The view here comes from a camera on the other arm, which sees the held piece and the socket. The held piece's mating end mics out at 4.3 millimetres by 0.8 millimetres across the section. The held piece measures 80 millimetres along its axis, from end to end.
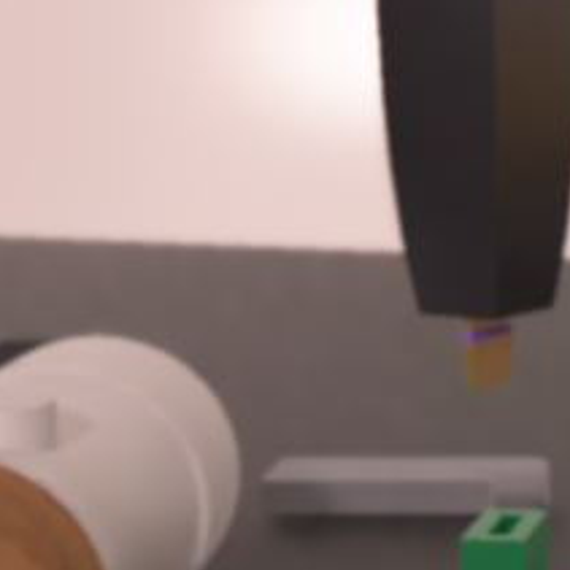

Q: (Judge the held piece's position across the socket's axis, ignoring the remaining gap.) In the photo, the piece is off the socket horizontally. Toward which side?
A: The left side
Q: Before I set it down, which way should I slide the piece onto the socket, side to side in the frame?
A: Right
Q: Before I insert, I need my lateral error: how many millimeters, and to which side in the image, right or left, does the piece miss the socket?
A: 1.1 mm, left
